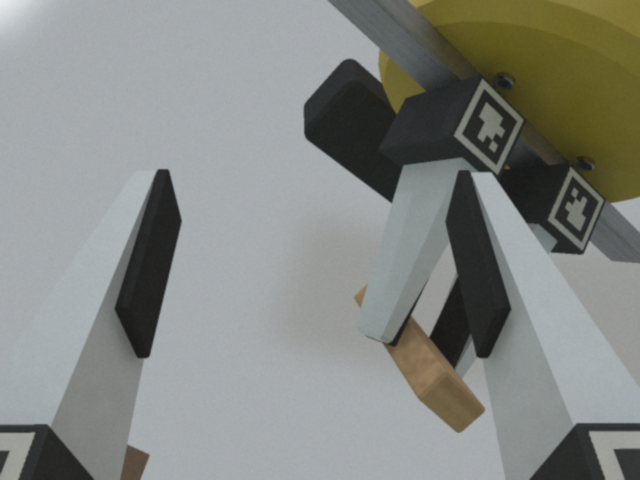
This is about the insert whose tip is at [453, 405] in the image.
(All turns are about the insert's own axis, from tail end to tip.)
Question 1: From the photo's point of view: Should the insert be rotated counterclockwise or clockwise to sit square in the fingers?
counterclockwise
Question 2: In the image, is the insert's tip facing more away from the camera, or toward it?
toward
